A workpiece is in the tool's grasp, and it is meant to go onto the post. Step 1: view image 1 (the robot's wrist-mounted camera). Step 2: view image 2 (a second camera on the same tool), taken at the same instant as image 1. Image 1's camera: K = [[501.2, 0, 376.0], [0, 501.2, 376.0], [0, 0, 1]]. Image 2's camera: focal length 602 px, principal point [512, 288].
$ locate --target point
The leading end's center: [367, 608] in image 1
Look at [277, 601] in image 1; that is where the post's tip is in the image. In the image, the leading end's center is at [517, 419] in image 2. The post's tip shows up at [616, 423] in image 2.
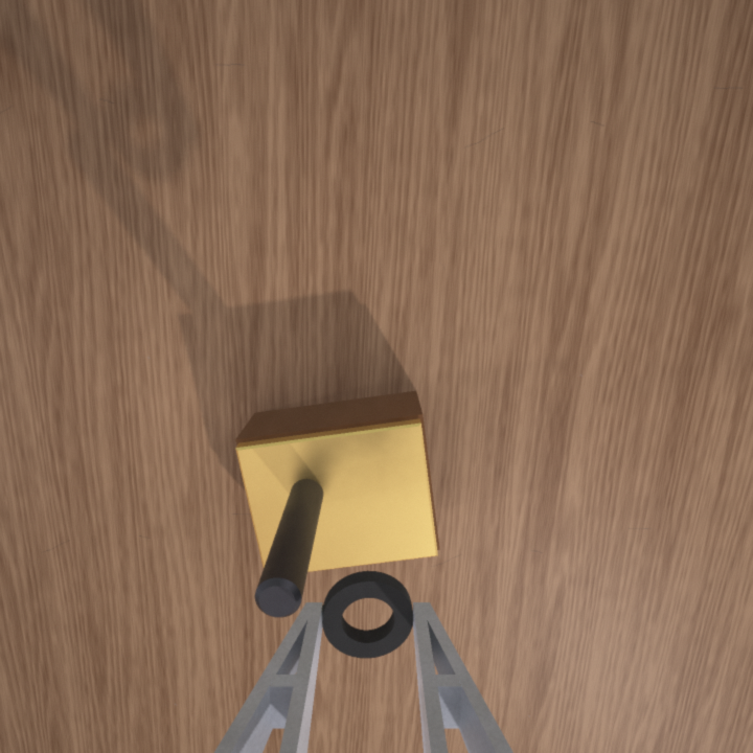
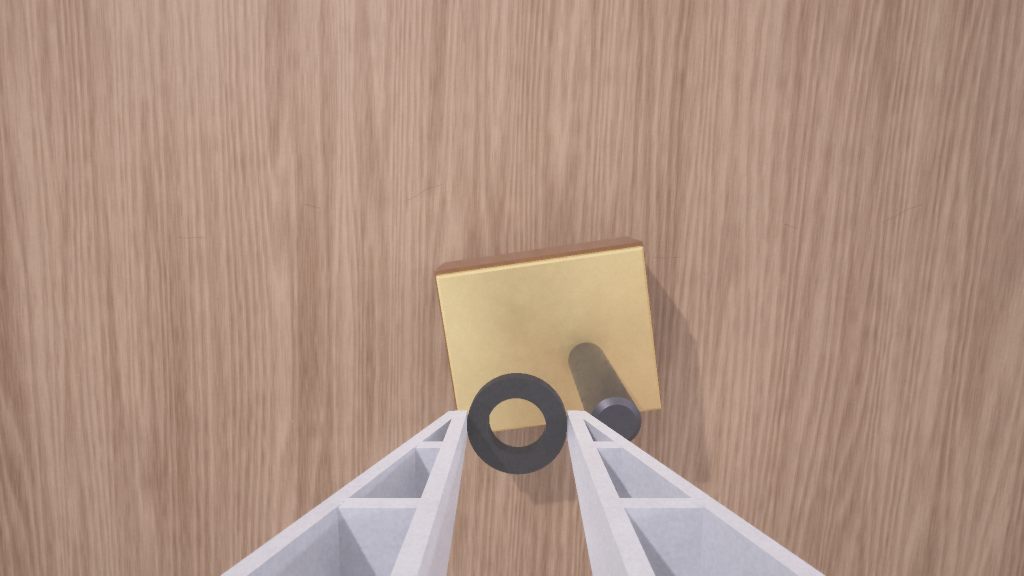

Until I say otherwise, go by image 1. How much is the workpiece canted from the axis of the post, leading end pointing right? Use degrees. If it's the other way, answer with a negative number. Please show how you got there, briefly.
Leading end at [367, 608]
10 mm back along its center line: [369, 639]
If it were straight, that would be at [366, 639]
The difference has a component of 2.7 px right
At about 4.37 px/mm, that's 2.7 / 4.37 = 0.6 mm
Its rear end leans asin(0.6 / 10) = 3° that way, so its leading end points left
So: -3
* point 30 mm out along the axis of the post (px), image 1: [247, 710]
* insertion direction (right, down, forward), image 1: [0.00, -0.26, 0.97]
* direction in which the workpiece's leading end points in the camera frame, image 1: [-0.06, -0.26, 0.96]
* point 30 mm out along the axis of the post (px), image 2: [645, 485]
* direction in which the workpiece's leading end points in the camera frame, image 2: [0.06, -0.14, 0.99]
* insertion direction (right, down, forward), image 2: [0.00, -0.14, 0.99]
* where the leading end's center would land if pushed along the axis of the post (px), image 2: [517, 418]
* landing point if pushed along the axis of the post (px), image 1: [367, 606]

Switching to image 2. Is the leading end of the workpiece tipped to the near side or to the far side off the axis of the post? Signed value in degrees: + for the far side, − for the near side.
1

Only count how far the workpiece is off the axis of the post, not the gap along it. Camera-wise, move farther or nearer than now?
Farther

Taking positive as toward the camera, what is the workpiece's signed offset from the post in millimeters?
+6.8 mm

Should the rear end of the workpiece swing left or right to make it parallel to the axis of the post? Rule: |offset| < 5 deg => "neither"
neither

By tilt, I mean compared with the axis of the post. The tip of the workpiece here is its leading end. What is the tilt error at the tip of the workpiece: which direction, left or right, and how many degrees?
Right, 3°
